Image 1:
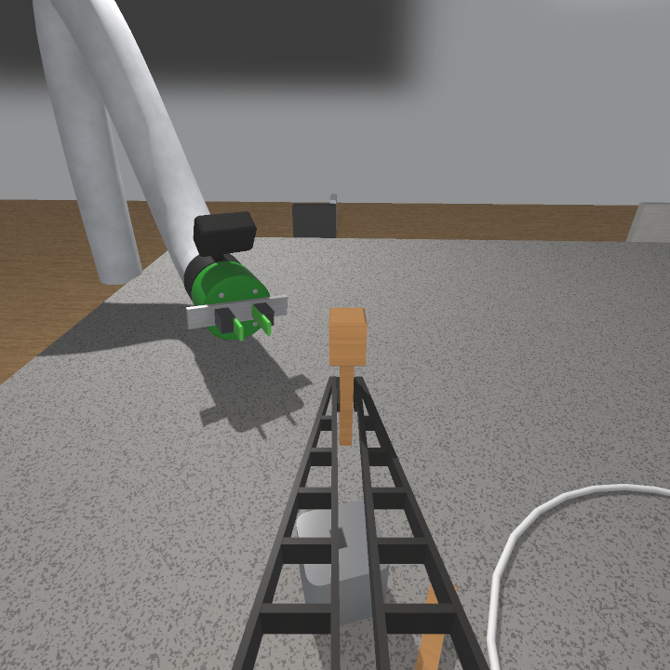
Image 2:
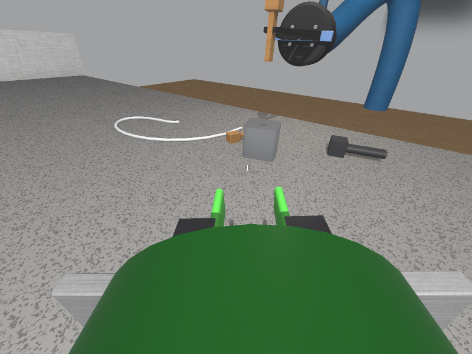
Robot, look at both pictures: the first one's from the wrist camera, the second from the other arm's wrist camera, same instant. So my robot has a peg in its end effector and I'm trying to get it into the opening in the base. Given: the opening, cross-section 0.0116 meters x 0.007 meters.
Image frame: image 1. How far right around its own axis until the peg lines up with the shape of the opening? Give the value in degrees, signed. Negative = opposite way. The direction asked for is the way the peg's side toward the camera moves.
14
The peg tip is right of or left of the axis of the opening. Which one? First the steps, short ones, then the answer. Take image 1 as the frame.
Lower end at [345, 437], opening at [338, 538]
Gap along the axis ≈ 73.2 mm
Pushed straight in, it lands at [343, 535]
Its miss has a component of 5.0 px right
Scale that way ≈ 1.8 px/mm
Offset = 5.0 / 1.8 = 2.8 mm
Answer: right
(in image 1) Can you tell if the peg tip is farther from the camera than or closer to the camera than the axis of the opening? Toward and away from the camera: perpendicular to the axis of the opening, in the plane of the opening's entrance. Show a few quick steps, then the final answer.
Image 1: lower end at [345, 437], opening at [338, 538]
Image 2: lower end at [268, 61], opening at [264, 124]
Let g be the gap along the axis, d the offset away from image 1's camera, and s the offset to the right in image 1
s ≈ 2.8 mm
In image 1 it looks 41.8 mm out along the axis: 0.55 g + 0.83 d - 0.01 s = 41.8
In image 2 it looks 69.6 mm out along the axis: 0.95 g - 0.28 d + 0.13 s = 69.6
Solving: g = 73.4 mm, d = 1.8 mm
Answer: farther
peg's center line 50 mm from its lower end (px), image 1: [347, 347]
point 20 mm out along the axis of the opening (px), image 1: [338, 514]
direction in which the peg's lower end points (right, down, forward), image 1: [0.00, 0.87, 0.48]
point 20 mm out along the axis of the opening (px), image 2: [265, 108]
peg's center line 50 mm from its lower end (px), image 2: [274, 5]
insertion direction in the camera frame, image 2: [-0.03, 0.84, 0.54]
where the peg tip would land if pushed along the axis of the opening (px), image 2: [261, 124]
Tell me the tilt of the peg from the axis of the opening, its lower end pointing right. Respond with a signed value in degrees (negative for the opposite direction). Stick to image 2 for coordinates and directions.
0
